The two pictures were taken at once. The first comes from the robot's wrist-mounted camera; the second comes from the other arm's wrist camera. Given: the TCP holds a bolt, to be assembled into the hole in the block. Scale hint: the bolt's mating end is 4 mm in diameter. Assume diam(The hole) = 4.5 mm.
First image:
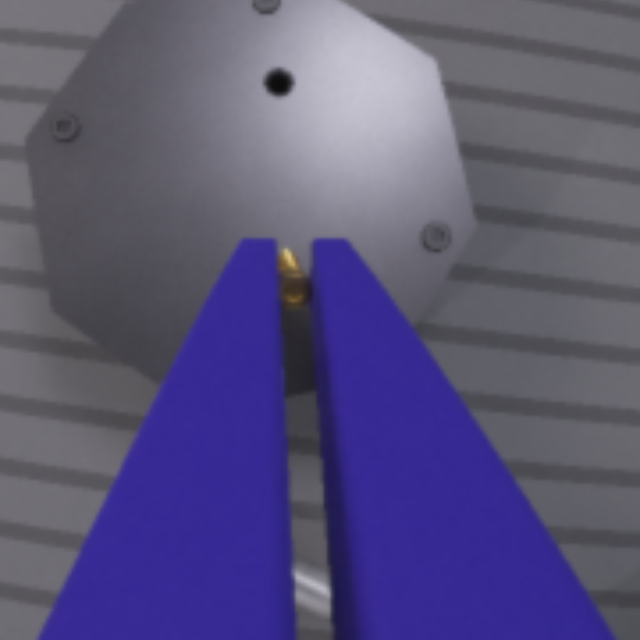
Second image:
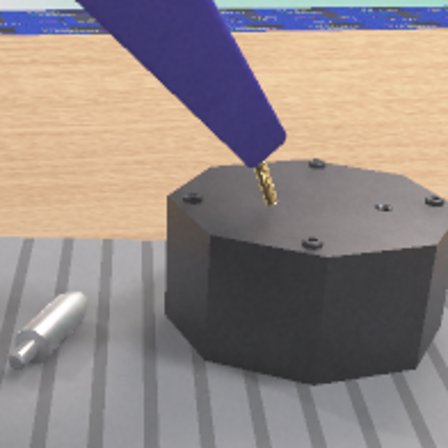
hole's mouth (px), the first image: (279, 82)
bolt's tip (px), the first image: (287, 260)
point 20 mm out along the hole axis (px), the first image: (282, 47)
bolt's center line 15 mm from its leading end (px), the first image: (291, 280)
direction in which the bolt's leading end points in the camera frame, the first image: [-0.01, -0.22, 0.98]
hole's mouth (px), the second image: (383, 207)
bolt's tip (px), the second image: (271, 203)
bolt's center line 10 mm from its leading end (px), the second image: (262, 172)
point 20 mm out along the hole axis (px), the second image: (392, 141)
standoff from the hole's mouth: 2.5 mm
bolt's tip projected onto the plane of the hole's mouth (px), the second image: (271, 211)
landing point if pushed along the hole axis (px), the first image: (287, 262)
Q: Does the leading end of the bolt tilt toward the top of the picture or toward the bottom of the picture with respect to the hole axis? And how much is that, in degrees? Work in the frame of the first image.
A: 21° up
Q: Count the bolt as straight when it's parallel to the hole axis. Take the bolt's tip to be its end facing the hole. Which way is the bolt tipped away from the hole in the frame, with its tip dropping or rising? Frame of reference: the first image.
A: rising
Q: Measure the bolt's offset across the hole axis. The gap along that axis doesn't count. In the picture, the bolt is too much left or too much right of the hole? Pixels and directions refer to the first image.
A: Too much right
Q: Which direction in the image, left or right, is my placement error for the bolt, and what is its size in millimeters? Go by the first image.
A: Right, 1.3 mm
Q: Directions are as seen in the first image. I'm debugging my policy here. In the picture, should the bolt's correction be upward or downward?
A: Upward
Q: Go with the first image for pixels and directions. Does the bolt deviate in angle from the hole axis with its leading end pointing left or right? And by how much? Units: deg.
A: 1° left
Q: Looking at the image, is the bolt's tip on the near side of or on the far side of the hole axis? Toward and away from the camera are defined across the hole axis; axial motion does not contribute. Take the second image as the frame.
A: near side
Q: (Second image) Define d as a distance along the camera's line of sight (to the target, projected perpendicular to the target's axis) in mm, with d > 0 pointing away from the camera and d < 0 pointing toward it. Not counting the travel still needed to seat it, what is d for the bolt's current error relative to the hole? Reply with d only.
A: -12.6
